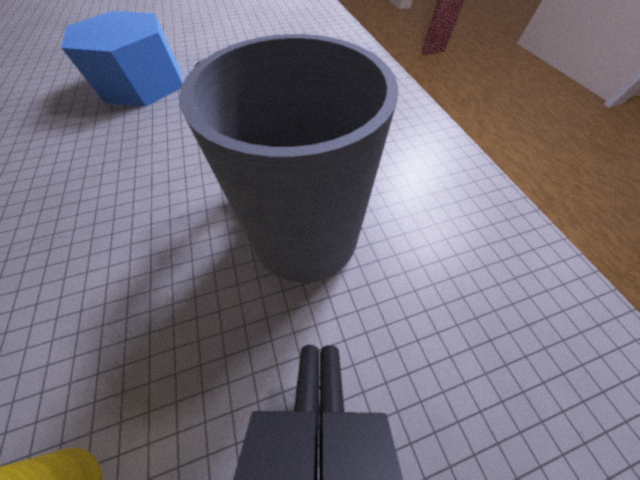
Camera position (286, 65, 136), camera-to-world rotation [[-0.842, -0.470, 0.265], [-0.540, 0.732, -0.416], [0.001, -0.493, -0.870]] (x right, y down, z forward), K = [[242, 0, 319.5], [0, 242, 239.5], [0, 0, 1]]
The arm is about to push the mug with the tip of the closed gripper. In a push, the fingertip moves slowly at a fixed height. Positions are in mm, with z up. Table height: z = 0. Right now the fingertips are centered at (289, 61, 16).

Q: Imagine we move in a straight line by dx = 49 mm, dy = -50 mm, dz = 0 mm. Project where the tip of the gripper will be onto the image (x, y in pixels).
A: (296, 232)

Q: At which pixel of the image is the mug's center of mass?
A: (292, 183)

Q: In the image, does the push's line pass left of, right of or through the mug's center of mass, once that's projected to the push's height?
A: Through it

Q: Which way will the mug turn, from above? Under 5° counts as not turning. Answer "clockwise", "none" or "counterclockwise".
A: none
